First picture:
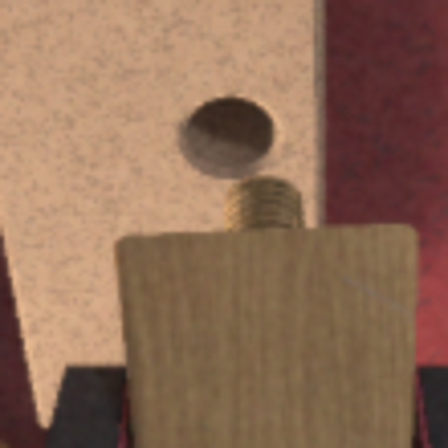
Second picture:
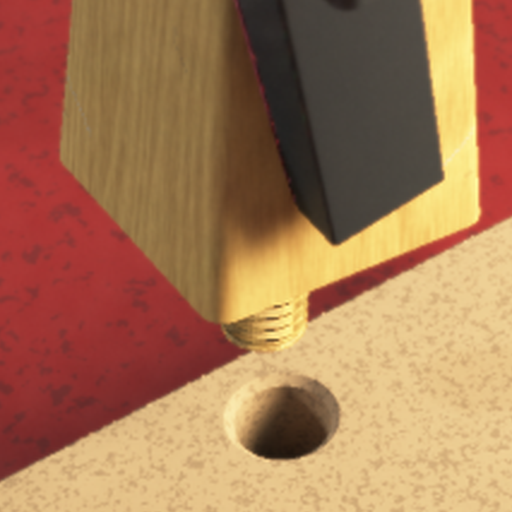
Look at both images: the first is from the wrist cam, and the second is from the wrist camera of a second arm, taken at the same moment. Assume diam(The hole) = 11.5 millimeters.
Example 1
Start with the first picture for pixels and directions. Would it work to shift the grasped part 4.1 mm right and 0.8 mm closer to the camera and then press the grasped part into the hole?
Not yet. That move goes the wrong way. Swing the grasped part's rear end 6° closer to the camera, pivoting on its leading end. Shift the grasped part 4.1 mm left and 0.8 mm closer to the camera. Then guide it straight in.
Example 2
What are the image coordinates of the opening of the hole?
(230, 138)
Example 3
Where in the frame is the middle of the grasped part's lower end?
(263, 200)
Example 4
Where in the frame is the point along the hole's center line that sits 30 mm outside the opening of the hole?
(228, 303)
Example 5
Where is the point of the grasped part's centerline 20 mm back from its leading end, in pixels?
(268, 329)
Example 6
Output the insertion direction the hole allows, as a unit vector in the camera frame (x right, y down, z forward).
[0.00, -0.71, 0.71]
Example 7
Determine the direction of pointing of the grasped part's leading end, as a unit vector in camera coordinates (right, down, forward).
[-0.02, -0.78, 0.62]
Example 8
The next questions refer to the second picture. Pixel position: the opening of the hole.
(282, 416)
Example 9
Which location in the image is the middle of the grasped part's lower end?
(263, 325)
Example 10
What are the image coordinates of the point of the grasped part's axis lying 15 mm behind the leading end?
(265, 218)
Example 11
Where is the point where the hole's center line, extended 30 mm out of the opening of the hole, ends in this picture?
(265, 224)
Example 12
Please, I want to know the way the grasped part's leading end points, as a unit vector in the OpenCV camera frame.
[-0.03, 0.66, 0.75]
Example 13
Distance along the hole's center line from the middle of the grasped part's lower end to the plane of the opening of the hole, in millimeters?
11.3 mm
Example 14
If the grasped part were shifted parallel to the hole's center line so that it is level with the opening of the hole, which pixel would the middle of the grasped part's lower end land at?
(269, 391)
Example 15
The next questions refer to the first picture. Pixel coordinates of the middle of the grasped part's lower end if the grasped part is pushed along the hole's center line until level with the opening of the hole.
(262, 142)
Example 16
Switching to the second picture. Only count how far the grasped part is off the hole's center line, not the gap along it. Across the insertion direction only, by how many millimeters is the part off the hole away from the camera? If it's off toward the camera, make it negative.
+4.0 mm
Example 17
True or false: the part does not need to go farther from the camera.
True
